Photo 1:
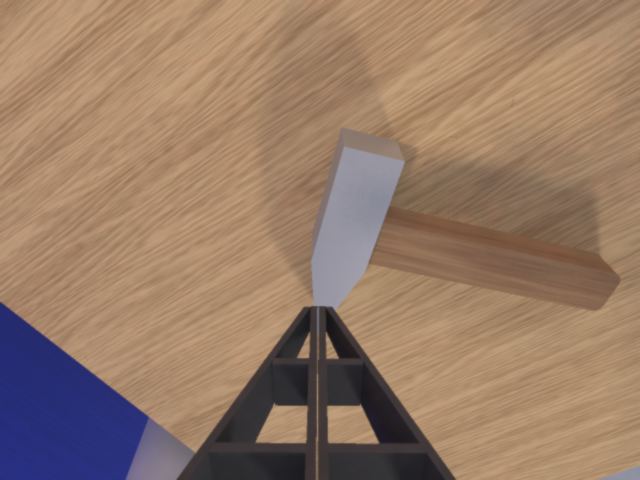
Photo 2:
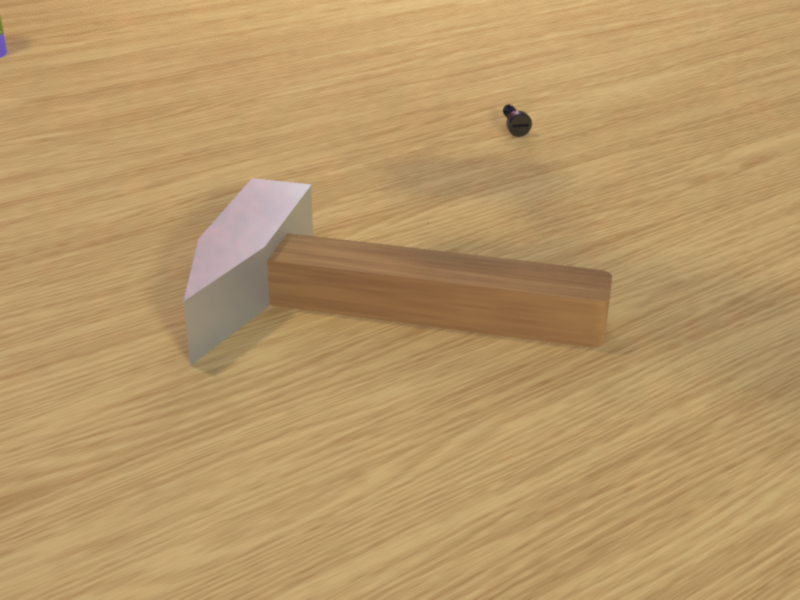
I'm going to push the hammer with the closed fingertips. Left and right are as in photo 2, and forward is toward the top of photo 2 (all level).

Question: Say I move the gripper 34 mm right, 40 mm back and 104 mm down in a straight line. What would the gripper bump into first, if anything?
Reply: Nothing
